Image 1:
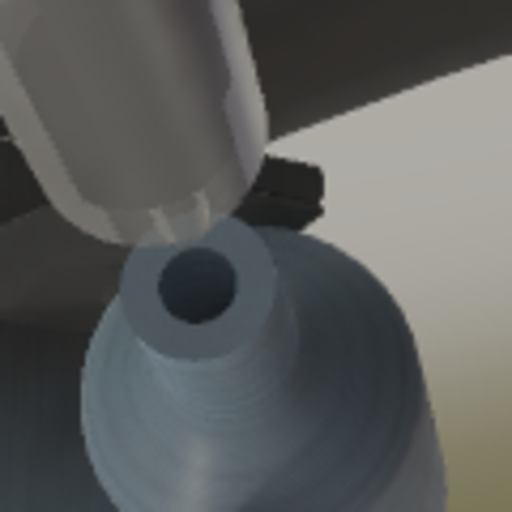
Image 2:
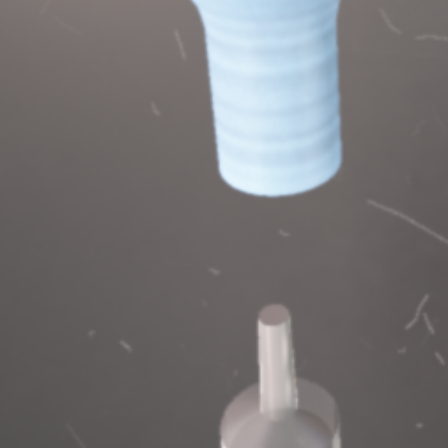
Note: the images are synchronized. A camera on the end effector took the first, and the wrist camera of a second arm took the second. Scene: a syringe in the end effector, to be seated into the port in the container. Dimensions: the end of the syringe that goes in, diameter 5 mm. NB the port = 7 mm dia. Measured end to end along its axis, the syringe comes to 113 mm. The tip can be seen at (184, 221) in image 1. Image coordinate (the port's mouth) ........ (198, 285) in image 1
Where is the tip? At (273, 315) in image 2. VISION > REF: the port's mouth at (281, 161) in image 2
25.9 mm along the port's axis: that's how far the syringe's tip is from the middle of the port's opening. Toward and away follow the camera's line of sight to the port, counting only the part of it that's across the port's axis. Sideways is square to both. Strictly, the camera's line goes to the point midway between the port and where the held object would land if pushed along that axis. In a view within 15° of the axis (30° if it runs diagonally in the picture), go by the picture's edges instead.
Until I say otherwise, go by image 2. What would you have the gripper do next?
Swing the syringe's tail end 2.2 degrees nearer to the camera, pivoting on its tip. Move the syringe 2.3 mm to the right and 3.6 mm nearer to the camera. Then guide it straight in.
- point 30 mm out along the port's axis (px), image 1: (139, 167)
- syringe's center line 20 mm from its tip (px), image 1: (149, 133)
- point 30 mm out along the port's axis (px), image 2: (294, 355)
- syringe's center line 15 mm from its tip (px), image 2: (278, 396)
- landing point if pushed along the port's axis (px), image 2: (260, 146)
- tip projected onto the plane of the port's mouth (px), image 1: (230, 317)
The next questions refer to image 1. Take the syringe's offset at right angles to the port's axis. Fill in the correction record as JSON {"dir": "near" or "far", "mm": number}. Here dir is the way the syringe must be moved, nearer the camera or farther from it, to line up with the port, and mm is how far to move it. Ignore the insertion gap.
{"dir": "far", "mm": 4.0}
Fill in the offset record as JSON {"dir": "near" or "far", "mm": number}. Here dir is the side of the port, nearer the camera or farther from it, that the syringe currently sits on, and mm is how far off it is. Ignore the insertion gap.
{"dir": "near", "mm": 4.0}
